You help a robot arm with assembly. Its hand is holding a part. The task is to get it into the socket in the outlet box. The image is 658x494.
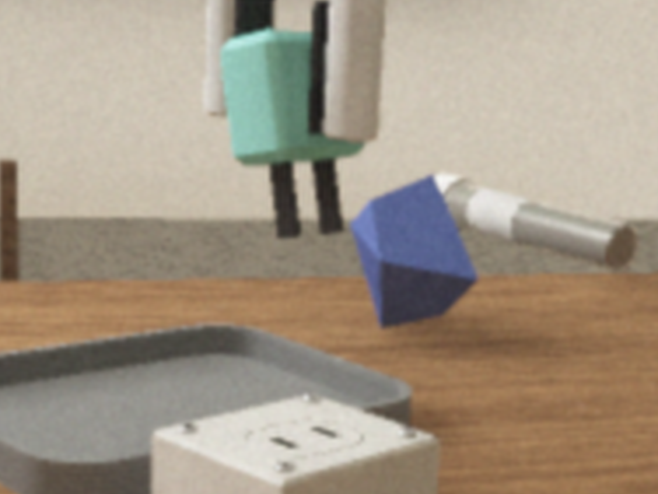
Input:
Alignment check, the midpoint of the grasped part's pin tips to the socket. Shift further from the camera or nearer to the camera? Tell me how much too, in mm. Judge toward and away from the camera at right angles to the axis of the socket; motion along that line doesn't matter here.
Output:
Can't tell exactly from this view: probably between 7 mm nearer and 3 mm further. A closer look or another angle would help.
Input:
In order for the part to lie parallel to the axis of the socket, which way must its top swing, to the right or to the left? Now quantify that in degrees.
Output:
Right, 9.6°
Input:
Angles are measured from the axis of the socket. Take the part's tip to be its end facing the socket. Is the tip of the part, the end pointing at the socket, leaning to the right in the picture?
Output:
Yes
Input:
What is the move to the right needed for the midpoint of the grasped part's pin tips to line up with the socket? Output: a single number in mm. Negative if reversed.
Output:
1
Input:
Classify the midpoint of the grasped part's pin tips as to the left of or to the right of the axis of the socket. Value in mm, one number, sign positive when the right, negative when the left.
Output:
-1
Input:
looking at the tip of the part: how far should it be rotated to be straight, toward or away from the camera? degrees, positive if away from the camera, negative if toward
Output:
+10.9°
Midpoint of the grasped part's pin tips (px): [311, 235]
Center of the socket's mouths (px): [305, 437]
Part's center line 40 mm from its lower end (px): [288, 52]
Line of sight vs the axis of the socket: 71.5°
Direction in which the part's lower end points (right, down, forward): [0.11, 0.99, 0.10]
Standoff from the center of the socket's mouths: 45 mm
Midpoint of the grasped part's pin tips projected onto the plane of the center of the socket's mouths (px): [302, 430]
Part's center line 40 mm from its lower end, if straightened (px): [319, 50]
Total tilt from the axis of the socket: 14.5°
